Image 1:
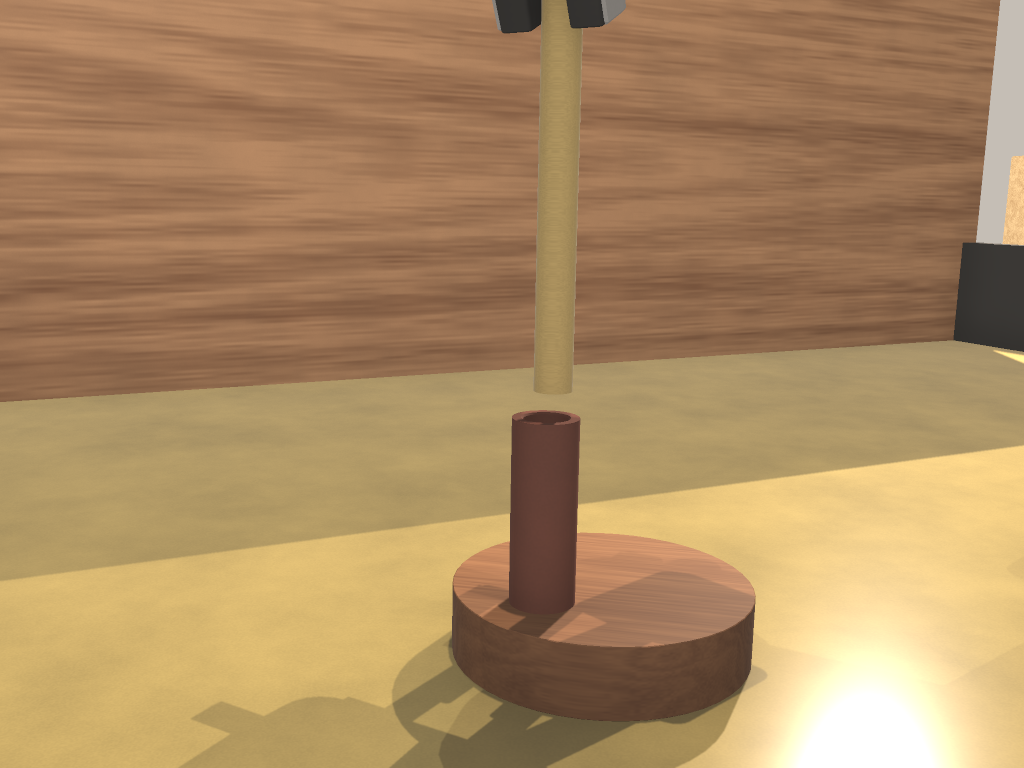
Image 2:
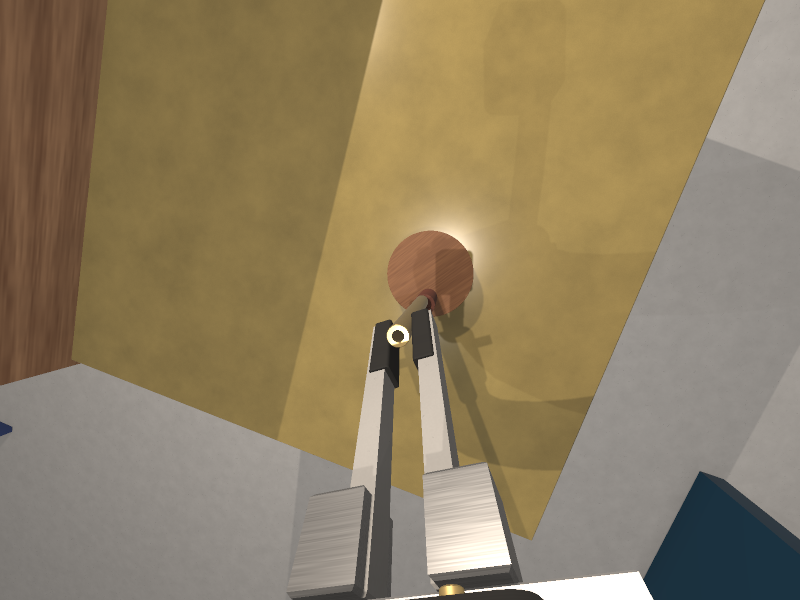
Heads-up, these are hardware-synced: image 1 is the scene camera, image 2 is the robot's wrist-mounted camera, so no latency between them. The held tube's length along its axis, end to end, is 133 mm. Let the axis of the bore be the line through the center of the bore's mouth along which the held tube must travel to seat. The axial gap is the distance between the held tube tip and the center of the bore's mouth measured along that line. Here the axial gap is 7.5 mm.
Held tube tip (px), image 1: (553, 390)
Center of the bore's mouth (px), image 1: (546, 417)
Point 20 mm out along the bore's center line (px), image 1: (547, 352)
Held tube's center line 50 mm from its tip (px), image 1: (557, 225)
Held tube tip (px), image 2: (421, 301)
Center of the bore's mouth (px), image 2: (424, 304)
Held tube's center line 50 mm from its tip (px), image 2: (415, 310)
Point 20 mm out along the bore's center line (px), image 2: (422, 308)
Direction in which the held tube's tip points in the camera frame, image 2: [0.16, -0.13, 0.98]
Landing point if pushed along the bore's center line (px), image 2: (422, 300)
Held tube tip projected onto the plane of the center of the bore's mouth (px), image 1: (552, 414)
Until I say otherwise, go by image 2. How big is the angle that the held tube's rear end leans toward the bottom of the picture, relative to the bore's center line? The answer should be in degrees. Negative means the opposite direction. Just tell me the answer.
0
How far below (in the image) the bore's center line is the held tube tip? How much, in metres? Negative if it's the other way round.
-0.004
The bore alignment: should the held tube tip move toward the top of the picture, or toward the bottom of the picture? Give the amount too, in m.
Down, 0.004 m
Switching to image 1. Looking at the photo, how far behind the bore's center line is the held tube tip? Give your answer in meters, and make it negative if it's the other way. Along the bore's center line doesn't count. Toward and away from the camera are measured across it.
0.004
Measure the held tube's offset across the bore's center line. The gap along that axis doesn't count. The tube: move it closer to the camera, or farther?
Closer
